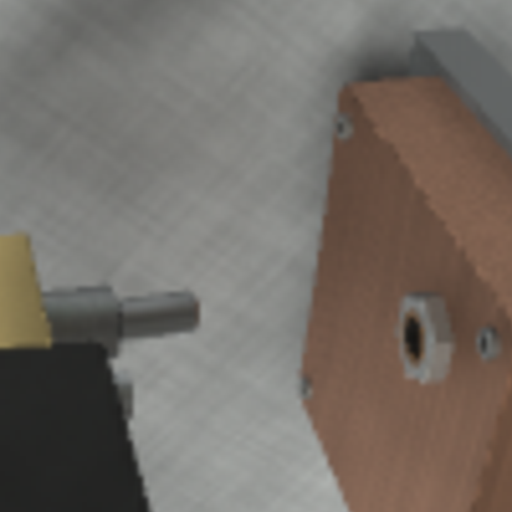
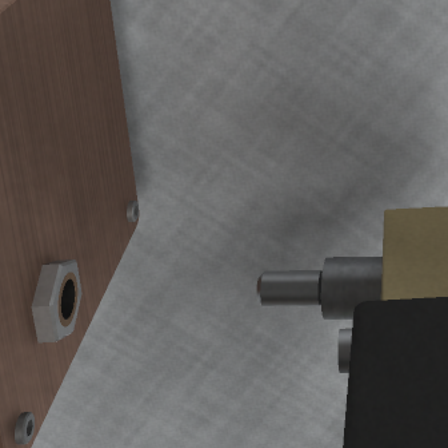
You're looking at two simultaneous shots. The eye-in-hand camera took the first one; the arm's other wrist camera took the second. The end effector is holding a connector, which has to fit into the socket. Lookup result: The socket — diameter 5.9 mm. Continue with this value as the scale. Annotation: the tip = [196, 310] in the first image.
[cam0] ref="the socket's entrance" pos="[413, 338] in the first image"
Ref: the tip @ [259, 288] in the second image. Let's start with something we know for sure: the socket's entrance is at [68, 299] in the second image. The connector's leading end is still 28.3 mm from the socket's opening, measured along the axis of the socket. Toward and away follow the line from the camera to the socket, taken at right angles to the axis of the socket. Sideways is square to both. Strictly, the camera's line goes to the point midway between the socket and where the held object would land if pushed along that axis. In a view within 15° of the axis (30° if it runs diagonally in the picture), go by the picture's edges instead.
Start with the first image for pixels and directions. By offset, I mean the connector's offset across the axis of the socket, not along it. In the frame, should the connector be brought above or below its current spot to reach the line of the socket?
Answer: Below

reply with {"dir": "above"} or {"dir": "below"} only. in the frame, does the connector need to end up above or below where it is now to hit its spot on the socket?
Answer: {"dir": "below"}
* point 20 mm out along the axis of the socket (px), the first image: [267, 357]

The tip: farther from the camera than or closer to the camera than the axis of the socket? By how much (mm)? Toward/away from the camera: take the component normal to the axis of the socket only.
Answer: farther, 1.7 mm

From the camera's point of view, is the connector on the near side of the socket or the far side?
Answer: The far side.
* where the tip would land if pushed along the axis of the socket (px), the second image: [84, 298]

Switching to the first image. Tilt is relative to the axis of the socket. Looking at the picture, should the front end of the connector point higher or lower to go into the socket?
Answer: lower
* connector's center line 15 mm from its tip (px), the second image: [350, 287]
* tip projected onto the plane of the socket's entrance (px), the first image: [403, 286]
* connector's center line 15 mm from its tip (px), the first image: [80, 325]

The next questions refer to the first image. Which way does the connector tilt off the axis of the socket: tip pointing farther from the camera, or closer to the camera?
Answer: farther
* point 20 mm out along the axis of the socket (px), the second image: [197, 292]
